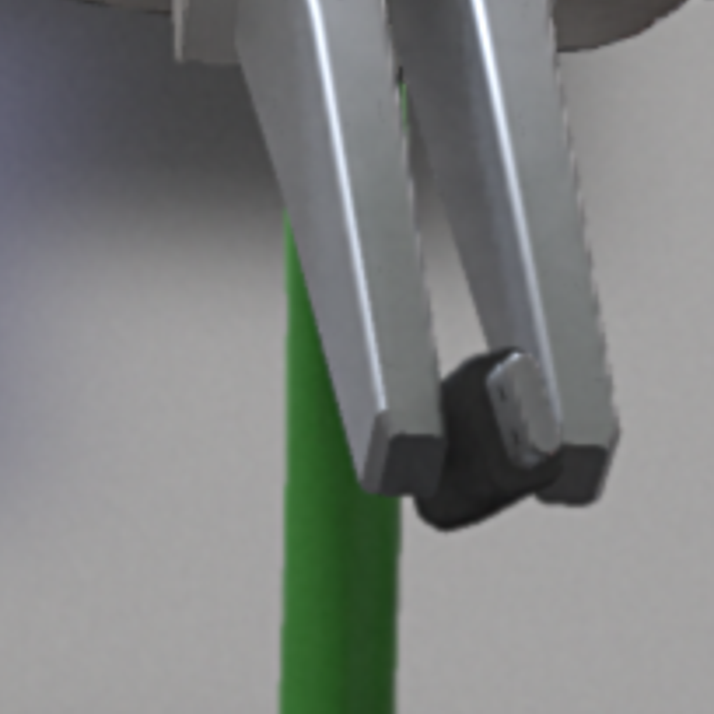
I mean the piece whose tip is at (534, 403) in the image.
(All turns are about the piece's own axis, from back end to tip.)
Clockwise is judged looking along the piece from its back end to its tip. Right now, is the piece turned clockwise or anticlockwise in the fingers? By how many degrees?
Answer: clockwise, 19°
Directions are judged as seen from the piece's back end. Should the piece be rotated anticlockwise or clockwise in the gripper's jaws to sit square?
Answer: anticlockwise
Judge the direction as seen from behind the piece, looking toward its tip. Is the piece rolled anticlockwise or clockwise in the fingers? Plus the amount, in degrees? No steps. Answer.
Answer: clockwise, 19°
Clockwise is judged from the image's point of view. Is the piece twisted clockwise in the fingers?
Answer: no
